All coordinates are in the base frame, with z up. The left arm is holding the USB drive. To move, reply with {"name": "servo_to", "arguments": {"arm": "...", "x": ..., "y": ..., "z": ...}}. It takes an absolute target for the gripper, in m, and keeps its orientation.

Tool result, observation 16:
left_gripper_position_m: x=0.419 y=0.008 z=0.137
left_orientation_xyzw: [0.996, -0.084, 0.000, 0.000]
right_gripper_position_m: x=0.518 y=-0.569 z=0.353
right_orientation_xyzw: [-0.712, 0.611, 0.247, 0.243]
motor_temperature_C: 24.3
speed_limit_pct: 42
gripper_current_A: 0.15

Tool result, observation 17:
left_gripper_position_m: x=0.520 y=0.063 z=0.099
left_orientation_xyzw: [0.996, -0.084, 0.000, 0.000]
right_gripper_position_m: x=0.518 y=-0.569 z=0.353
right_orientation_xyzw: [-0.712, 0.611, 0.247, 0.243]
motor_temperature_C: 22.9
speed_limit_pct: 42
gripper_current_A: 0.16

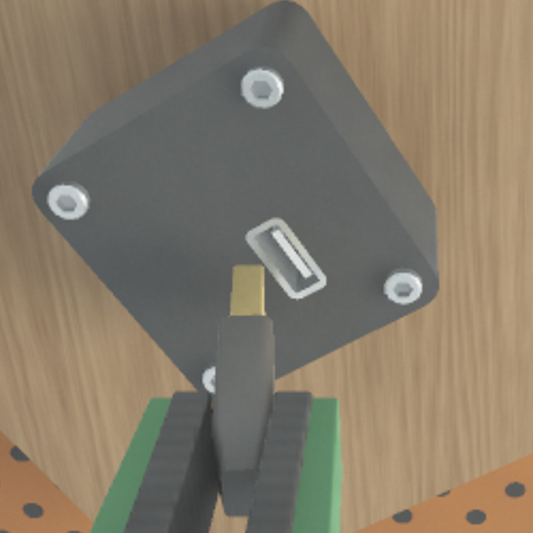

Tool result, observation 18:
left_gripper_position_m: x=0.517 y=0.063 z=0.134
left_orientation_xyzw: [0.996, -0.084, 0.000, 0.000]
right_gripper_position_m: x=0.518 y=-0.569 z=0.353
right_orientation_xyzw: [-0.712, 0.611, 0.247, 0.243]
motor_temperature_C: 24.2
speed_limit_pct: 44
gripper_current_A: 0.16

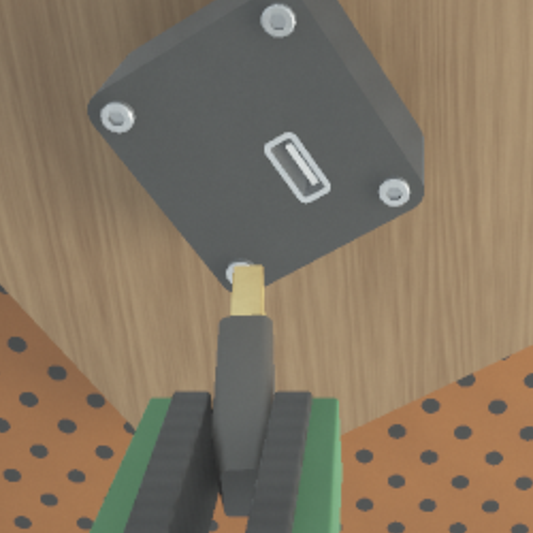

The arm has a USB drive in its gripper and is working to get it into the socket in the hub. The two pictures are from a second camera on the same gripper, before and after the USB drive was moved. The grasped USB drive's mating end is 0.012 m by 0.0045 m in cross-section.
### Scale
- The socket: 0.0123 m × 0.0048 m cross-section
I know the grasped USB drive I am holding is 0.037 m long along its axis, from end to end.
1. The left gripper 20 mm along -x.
{"name": "servo_to", "arguments": {"arm": "left", "x": 0.497, "y": 0.063, "z": 0.134}}
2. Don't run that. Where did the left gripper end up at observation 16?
x=0.419 y=0.008 z=0.137
